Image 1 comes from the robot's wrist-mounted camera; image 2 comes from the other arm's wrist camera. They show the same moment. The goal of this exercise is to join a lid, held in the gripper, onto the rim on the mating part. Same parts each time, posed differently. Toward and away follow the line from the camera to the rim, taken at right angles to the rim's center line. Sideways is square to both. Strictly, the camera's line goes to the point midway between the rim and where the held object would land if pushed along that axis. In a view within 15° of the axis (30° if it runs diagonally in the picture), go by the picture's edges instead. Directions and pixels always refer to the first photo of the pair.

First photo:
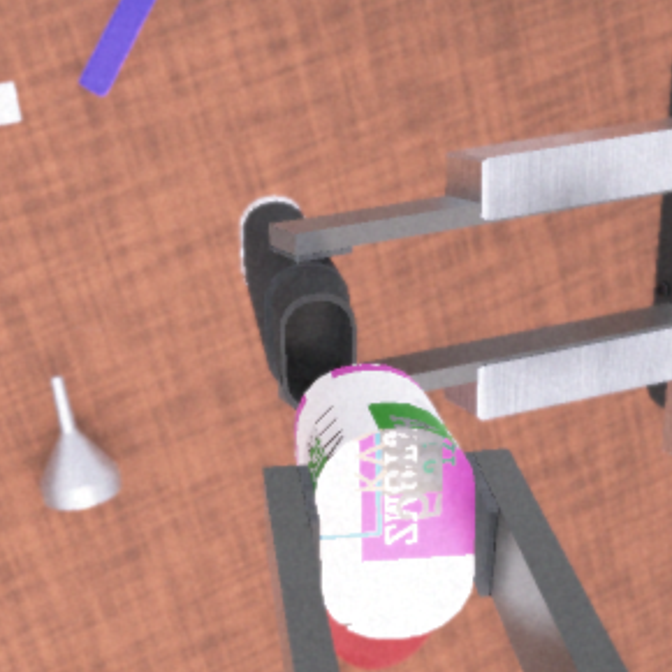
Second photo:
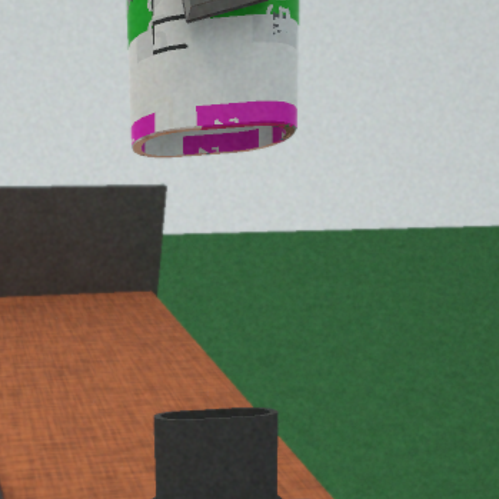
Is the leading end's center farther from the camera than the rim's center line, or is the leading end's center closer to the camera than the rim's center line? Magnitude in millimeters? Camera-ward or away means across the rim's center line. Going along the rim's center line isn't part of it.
0 mm
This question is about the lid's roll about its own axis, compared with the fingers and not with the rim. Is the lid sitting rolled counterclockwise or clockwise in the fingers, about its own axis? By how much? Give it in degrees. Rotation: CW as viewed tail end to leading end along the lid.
0.0 degrees
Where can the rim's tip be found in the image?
(318,355)
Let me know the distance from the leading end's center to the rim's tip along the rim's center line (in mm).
59 mm

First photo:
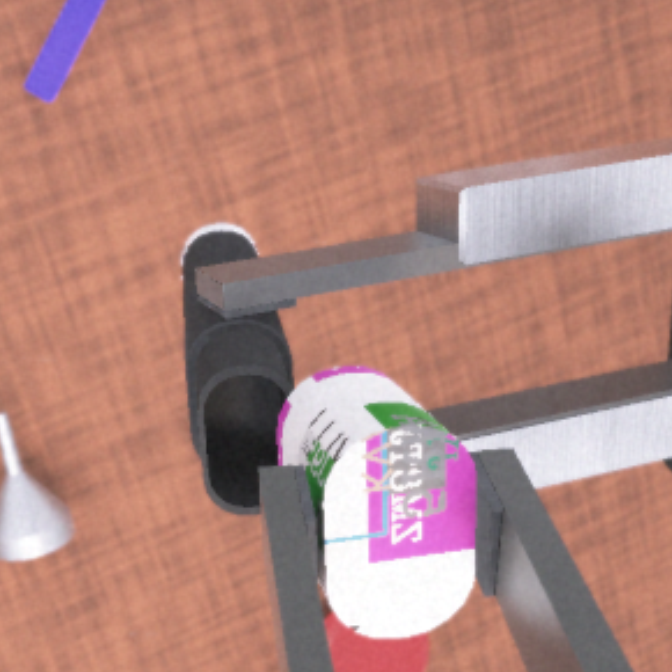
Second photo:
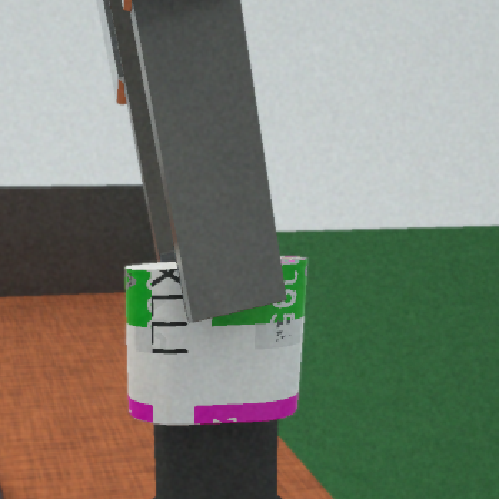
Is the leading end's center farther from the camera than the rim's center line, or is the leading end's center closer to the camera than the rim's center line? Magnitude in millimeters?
farther, 7 mm
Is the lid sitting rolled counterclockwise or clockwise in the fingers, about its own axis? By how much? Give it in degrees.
0.0 degrees
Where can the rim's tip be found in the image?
(248,442)
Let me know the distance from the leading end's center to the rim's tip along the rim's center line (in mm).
3 mm

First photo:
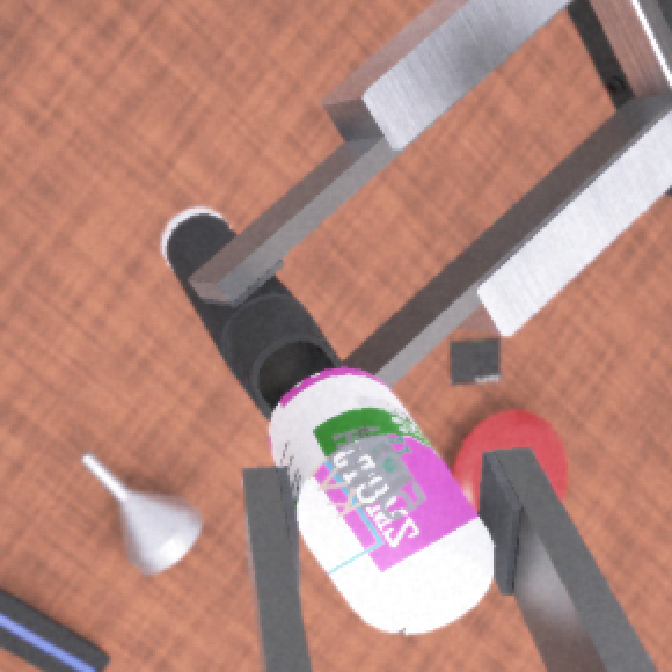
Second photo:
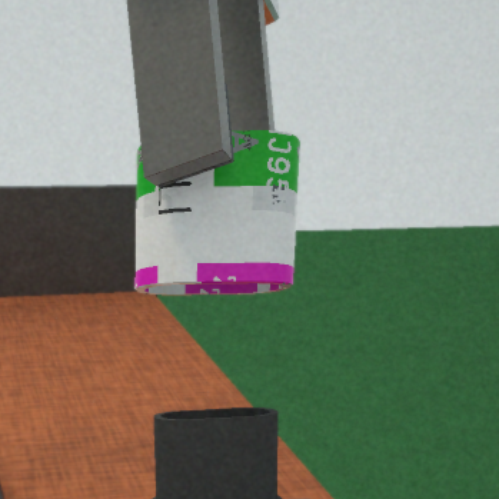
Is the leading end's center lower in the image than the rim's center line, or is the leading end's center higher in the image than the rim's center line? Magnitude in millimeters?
0 mm
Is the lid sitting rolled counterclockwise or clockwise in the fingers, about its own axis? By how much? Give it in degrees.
counterclockwise, 29.0 degrees
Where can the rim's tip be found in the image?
(310,398)
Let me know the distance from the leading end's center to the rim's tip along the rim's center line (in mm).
29 mm

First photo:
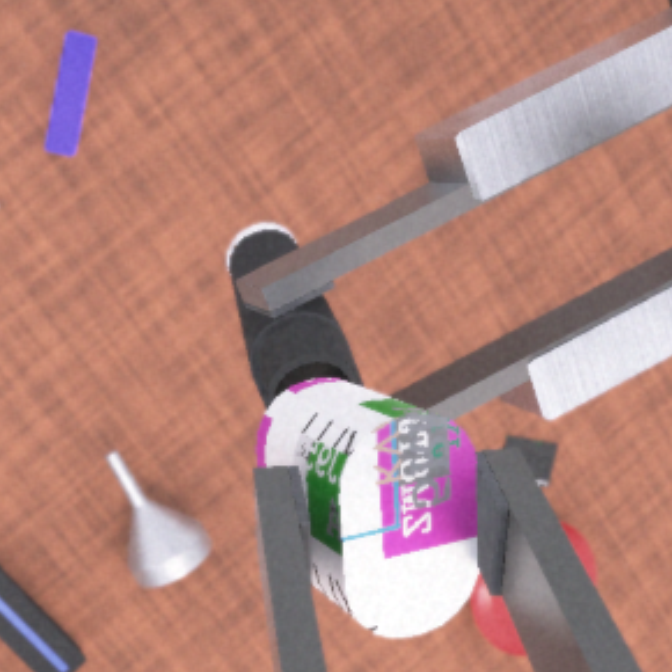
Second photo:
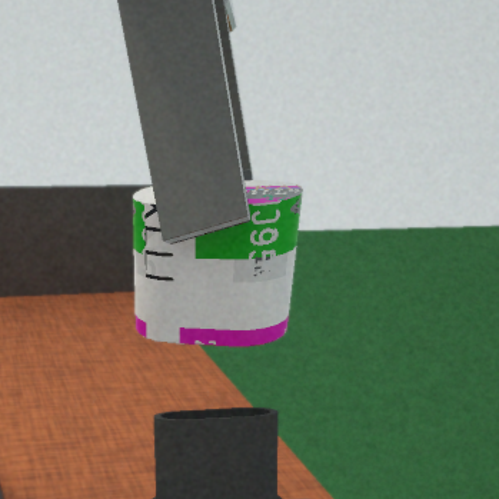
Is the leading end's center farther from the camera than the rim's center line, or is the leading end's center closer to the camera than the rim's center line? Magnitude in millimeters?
farther, 1 mm
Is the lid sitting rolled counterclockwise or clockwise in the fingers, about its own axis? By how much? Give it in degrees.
counterclockwise, 1.1 degrees
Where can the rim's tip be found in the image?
(323,424)
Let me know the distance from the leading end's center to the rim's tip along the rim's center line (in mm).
20 mm
